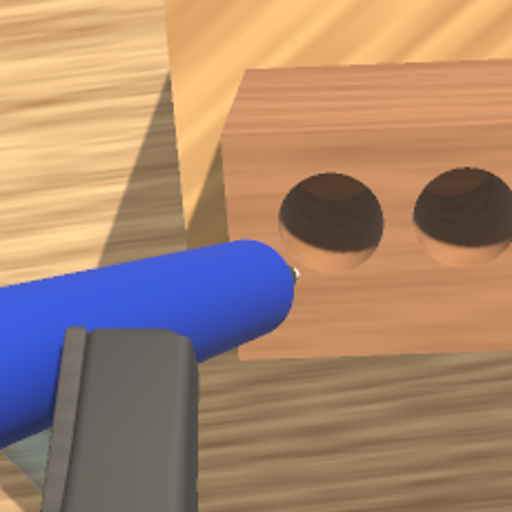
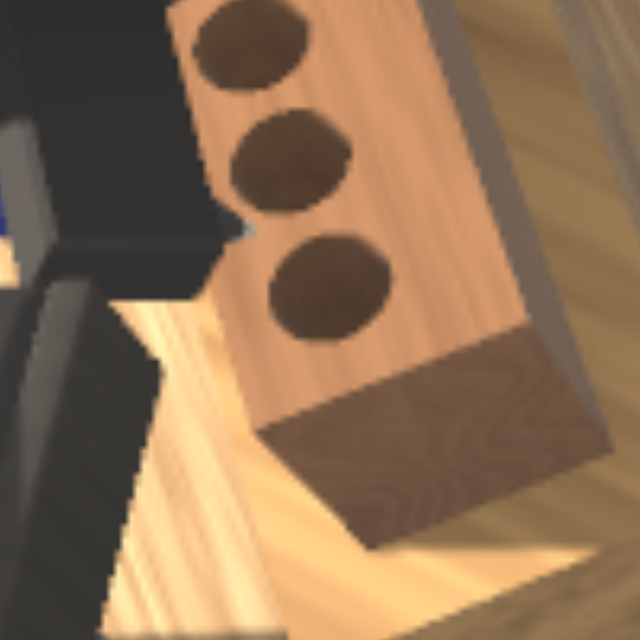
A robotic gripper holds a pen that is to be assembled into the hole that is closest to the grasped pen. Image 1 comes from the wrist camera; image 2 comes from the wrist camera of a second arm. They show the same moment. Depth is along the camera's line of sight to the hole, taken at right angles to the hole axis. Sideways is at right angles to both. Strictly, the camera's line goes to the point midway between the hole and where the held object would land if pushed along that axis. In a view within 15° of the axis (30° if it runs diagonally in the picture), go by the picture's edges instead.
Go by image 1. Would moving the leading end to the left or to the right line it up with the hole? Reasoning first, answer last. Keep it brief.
Leading end at (294, 274), hole at (330, 223)
Gap along the axis ≈ 19.9 mm
Pushed straight in, it lands at (302, 212)
Its miss has a component of 29.2 px to the left
Scale that way ≈ 8.47 px/mm
Offset = 29.2 / 8.47 = 3.4 mm
Answer: Right
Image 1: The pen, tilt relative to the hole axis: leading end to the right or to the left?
Right
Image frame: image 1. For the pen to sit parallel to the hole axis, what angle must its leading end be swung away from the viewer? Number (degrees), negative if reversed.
-14
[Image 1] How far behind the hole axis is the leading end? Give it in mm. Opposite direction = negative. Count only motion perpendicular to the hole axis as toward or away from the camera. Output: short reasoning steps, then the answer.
Image 1: leading end at (294, 274), hole at (330, 223)
Image 2: leading end at (252, 232), hole at (330, 287)
Let g be the gap along the axis, d the offset away from image 1's camera, and s the offset to the right in image 1
s ≈ -3.4 mm
In image 1 it looks 5.4 mm out along the axis: 0.33 g + 0.94 d + 0.03 s = 5.4
In image 2 it looks 8.4 mm out along the axis: 0.53 g - 0.36 d + 0.77 s = 8.4
Solving: g = 20.0 mm, d = -1.2 mm
Answer: -1.2
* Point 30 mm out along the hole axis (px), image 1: (325, 325)
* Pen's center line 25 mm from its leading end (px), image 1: (204, 302)
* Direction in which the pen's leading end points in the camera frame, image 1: [0.26, -0.11, 0.96]
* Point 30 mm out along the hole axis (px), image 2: (219, 148)
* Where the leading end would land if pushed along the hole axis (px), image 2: (324, 319)
